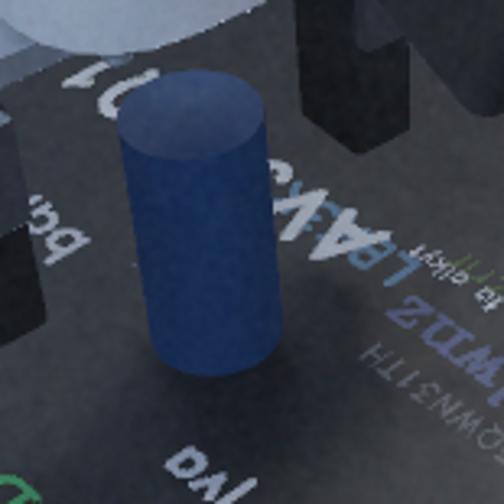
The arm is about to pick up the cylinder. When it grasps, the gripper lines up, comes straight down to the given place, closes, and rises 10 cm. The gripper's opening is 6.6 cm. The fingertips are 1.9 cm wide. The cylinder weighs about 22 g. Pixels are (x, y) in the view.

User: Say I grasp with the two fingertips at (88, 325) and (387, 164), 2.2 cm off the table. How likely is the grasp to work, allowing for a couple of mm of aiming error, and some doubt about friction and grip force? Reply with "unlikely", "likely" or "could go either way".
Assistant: likely
